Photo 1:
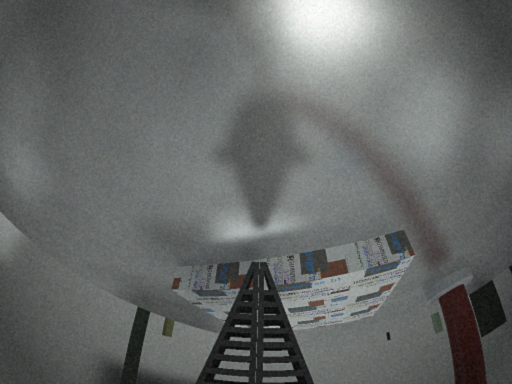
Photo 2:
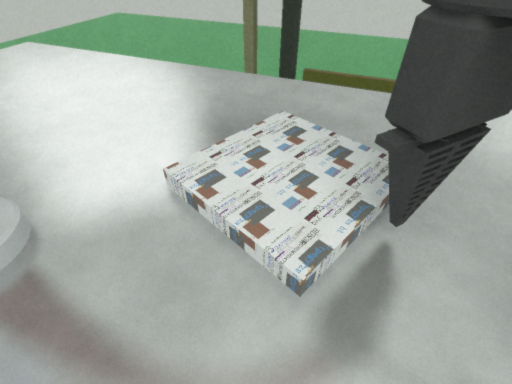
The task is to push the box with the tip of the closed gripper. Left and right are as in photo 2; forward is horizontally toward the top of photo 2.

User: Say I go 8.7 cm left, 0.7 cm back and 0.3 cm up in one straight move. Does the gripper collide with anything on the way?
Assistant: Yes.
